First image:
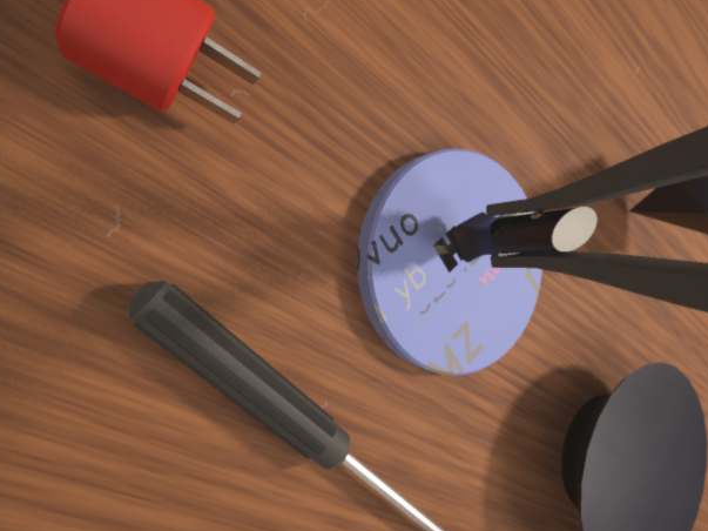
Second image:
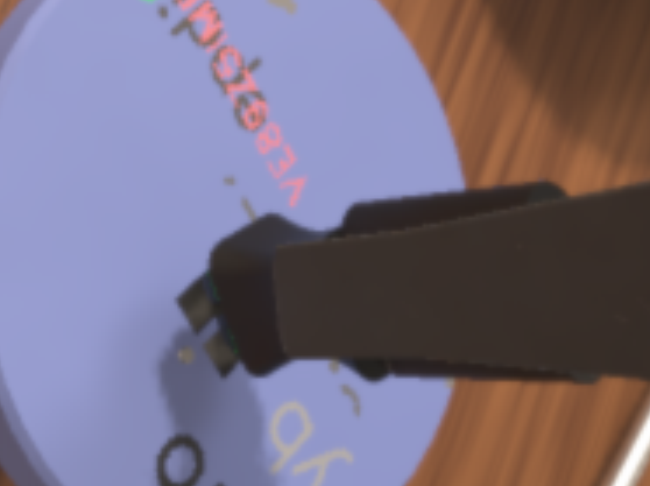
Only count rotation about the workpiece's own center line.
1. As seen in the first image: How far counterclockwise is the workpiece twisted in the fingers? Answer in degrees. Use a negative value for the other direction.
18.7
